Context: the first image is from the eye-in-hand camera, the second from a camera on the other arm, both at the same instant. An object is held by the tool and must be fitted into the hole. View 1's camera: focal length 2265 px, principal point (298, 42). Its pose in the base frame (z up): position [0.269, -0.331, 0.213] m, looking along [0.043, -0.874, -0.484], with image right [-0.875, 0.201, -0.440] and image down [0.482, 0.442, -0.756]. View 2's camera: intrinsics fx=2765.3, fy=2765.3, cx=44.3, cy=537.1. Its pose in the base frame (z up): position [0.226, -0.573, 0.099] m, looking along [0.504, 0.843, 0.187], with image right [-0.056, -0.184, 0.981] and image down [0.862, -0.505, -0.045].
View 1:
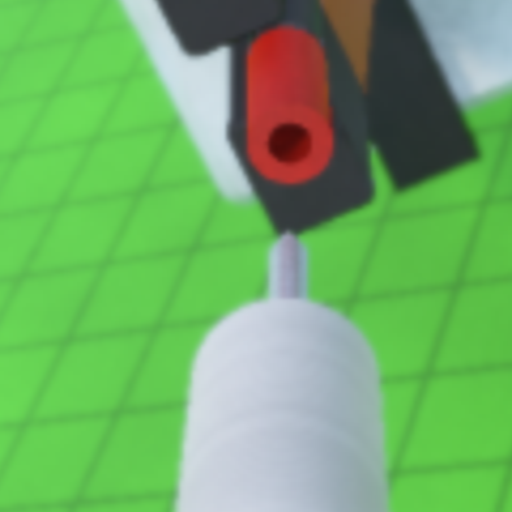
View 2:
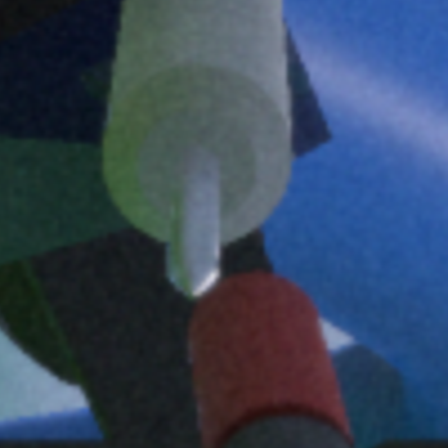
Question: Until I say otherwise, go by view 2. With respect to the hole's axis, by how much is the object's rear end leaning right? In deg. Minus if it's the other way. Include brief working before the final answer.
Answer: Leading end at (191, 294)
50 mm back along its center line: (201, 37)
If it were straight, that would be at (154, 37)
The difference has a component of 46.8 px right
At about 15.53 px/mm, that's 46.8 / 15.53 = 3.0 mm
Its rear end leans asin(3.0 / 50) = 3° that way, so its leading end points left
Answer: 3
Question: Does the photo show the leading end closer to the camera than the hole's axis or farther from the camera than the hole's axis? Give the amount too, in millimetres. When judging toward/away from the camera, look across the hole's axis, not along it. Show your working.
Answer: View 2: leading end at (191, 294), hole at (255, 335)
View 1: leading end at (289, 235), hole at (289, 143)
Let g be the gap along the axis, d the offset away from view 2's camera, and s the offset to the right in view 2
s ≈ -2.6 mm
In view 2 it looks 2.5 mm out along the axis: 0.35 g - 0.94 d - 0.03 s = 2.5
In view 1 it looks 6.0 mm out along the axis: 0.38 g + 0.19 d - 0.91 s = 6.0
Solving: g = 9.1 mm, d = 0.8 mm
Answer: farther, 0.8 mm
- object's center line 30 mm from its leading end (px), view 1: (284, 441)
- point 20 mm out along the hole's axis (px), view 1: (295, 267)
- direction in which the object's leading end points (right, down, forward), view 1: [0.00, -0.29, 0.96]
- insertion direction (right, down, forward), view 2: [0.00, 0.41, -0.91]
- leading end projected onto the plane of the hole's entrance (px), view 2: (201, 363)
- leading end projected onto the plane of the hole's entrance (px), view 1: (286, 179)
